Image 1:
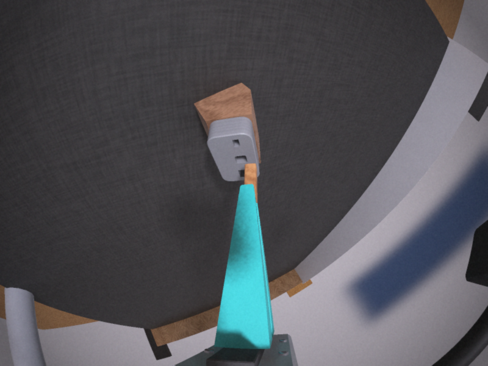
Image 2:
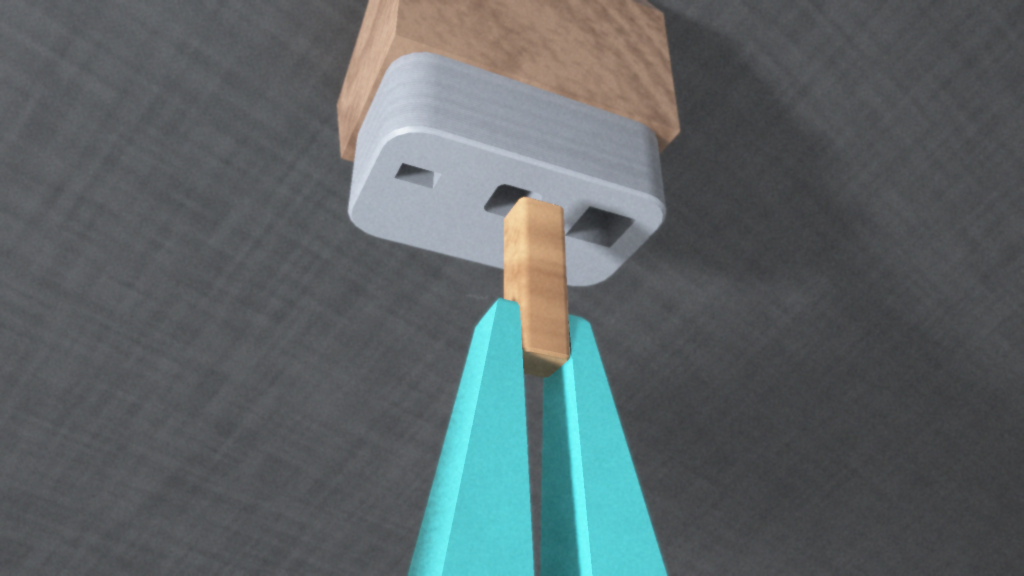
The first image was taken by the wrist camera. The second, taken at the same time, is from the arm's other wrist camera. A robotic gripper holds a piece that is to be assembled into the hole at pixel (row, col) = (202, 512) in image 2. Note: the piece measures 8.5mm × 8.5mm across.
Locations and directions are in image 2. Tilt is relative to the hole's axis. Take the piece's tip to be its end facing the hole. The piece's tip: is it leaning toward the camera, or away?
toward
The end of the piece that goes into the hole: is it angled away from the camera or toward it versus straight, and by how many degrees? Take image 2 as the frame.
Toward the camera, 2°
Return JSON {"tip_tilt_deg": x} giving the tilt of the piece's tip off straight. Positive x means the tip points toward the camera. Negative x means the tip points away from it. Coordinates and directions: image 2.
{"tip_tilt_deg": 2}
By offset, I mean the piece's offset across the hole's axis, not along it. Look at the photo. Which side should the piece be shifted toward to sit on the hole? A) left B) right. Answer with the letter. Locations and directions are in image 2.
A
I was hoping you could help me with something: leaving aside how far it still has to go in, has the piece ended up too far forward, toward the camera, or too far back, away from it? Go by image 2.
forward
